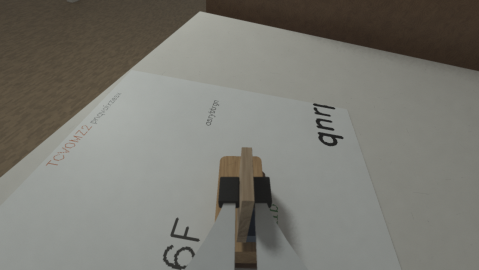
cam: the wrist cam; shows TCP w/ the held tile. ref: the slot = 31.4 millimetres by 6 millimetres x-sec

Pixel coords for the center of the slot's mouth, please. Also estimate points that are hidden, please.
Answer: [250, 211]
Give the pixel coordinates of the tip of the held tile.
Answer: [241, 216]
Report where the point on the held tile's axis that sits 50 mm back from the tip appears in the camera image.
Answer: [247, 171]
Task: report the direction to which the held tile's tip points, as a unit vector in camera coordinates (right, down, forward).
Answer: [-0.06, 0.70, 0.71]
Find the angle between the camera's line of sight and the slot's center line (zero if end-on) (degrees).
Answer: 25°
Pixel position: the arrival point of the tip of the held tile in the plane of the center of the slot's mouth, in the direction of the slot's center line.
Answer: [241, 217]
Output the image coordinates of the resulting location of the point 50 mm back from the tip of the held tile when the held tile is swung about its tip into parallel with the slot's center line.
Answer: [241, 171]
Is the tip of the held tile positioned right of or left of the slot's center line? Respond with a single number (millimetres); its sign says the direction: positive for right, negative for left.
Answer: -6
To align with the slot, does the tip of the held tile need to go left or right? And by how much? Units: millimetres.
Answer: right, 6 mm
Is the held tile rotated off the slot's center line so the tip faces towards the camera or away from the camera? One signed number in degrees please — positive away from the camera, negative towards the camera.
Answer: 0
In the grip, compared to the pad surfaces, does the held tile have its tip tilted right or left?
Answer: left
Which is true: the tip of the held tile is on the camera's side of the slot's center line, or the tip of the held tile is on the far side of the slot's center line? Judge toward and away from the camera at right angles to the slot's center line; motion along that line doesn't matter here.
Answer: camera's side
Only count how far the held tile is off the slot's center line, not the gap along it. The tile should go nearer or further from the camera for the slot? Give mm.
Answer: Further, 4 mm.
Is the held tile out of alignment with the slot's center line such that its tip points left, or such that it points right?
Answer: left
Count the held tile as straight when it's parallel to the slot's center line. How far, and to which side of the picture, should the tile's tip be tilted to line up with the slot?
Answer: 3° to the right
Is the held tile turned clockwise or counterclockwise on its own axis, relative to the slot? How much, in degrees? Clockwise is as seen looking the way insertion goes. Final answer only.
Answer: 0°
